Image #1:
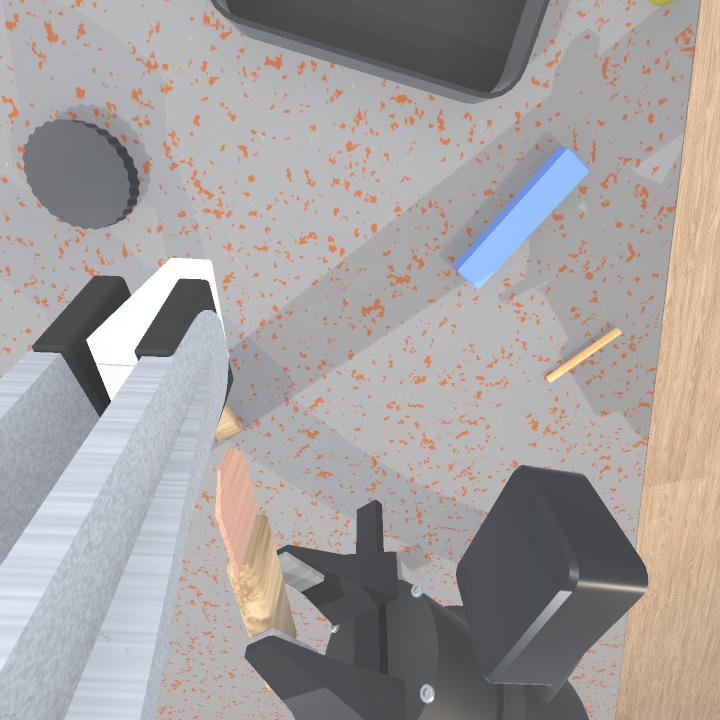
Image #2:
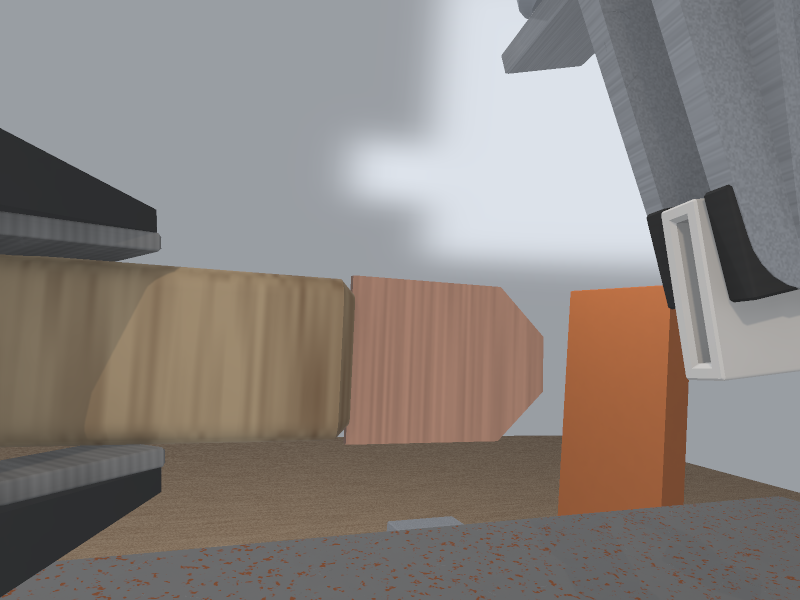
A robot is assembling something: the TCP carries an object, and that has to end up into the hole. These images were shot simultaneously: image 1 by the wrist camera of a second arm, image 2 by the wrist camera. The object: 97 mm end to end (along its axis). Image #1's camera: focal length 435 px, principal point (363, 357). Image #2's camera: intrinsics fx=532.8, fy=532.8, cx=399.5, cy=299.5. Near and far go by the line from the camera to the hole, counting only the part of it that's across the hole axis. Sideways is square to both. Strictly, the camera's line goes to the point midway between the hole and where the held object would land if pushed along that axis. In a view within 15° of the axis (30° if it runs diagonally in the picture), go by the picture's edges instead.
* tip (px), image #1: (223, 458)
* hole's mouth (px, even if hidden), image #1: (187, 398)
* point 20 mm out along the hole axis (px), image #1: (204, 462)
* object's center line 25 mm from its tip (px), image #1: (243, 524)
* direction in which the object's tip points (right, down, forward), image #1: [-0.07, -0.88, -0.47]
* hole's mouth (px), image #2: (689, 291)
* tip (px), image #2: (541, 364)
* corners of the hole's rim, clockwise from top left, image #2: (672, 223), (684, 219), (707, 363), (694, 364)
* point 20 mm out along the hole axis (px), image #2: (586, 300)
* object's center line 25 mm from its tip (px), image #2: (391, 359)
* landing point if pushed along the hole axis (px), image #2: (698, 347)
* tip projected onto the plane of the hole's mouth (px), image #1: (203, 370)

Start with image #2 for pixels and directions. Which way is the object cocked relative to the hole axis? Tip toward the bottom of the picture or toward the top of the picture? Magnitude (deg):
7° down

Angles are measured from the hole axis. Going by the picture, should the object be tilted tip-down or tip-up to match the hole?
tip-up

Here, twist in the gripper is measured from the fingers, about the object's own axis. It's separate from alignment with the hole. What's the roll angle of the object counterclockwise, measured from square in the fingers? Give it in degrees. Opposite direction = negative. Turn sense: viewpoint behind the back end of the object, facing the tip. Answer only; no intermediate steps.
-1

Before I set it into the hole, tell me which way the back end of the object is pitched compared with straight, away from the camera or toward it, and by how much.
Toward the camera by 6°

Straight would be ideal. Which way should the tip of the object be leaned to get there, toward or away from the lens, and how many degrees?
Toward the lens, 6°

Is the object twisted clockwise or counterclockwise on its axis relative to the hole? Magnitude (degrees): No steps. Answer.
3° clockwise

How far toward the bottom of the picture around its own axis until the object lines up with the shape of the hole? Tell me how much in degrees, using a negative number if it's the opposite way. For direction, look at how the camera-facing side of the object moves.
-3
